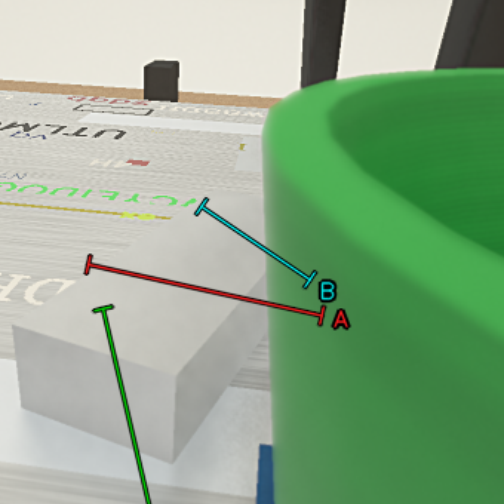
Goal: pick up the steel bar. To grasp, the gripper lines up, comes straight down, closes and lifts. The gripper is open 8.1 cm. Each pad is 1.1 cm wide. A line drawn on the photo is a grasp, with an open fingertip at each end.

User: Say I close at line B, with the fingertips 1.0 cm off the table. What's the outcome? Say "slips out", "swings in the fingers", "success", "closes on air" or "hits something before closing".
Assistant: slips out
